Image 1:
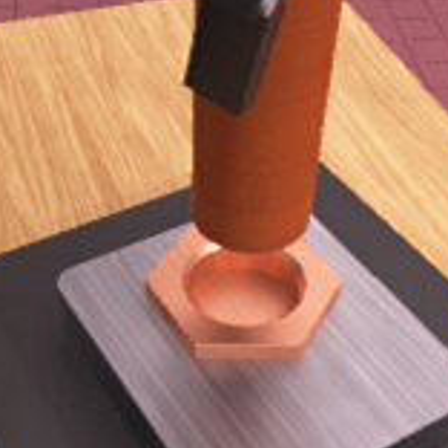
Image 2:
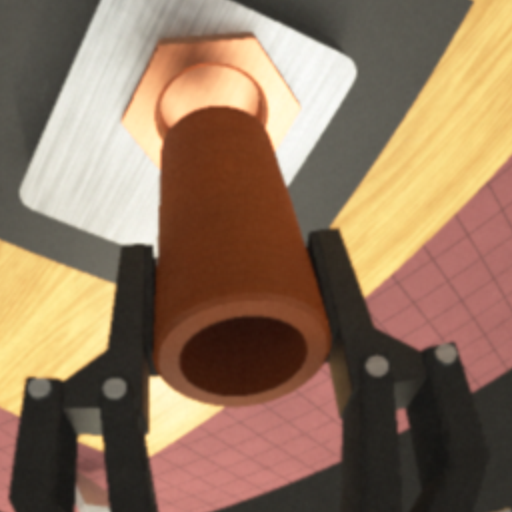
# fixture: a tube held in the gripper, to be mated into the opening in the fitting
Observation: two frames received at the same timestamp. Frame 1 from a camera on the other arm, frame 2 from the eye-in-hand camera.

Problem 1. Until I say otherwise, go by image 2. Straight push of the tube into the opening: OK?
Yes. It's lined up and straight, so guide it straight in.

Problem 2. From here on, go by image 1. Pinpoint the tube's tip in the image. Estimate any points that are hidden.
[250, 213]

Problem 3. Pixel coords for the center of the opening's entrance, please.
[244, 279]

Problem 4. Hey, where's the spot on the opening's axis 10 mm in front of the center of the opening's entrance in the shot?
[246, 257]

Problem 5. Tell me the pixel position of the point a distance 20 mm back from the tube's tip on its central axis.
[254, 160]

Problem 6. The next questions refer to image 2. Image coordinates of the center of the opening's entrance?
[211, 116]

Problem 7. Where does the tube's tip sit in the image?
[217, 156]

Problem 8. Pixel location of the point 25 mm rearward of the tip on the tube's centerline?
[223, 199]

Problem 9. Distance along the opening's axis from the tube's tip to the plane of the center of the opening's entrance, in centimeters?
2.9 cm

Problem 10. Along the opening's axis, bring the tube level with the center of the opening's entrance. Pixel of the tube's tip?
[211, 117]

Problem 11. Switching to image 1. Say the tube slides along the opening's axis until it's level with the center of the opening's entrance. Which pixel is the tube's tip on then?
[244, 280]
